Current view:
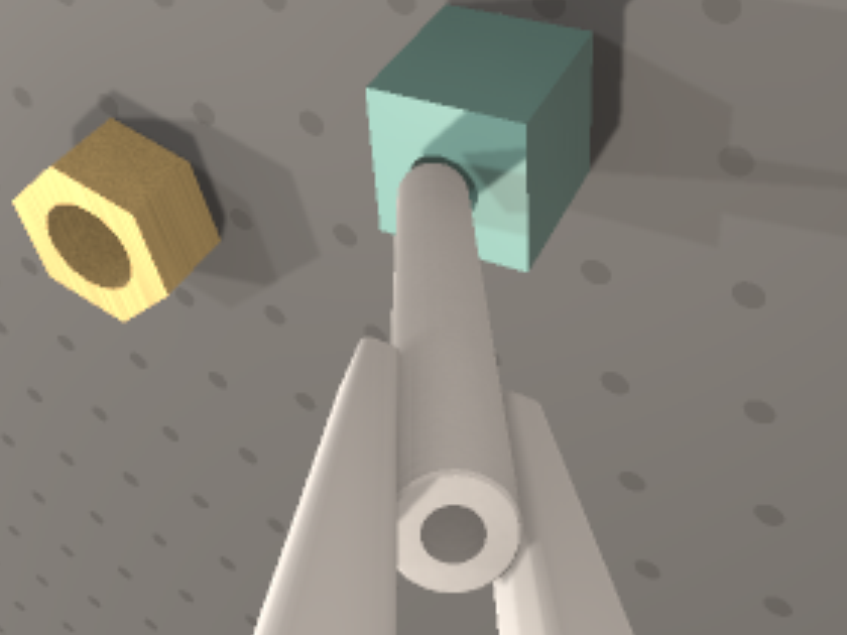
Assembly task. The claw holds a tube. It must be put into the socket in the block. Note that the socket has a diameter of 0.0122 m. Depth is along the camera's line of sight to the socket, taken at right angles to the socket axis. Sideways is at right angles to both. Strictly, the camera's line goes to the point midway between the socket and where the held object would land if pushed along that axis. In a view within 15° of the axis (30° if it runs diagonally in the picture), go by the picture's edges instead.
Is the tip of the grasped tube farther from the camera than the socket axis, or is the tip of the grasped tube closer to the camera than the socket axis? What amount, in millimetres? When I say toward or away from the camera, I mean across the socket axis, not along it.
1.3 mm closer
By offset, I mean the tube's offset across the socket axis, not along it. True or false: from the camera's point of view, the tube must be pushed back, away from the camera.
True
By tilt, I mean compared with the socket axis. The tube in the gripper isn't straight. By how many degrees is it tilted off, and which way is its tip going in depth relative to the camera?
33°, tip away from the camera
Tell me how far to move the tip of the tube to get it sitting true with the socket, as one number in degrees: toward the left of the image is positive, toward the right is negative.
-12°
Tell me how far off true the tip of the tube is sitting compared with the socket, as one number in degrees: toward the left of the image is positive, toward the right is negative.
12°
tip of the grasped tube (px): (432, 197)
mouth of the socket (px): (443, 187)
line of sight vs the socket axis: 46 degrees
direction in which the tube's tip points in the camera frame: [0.00, -0.21, 0.98]
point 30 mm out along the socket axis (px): (348, 310)
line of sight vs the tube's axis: 18 degrees
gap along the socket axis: 4.3 mm
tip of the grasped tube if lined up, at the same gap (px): (430, 202)
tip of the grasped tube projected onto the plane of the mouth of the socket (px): (445, 181)
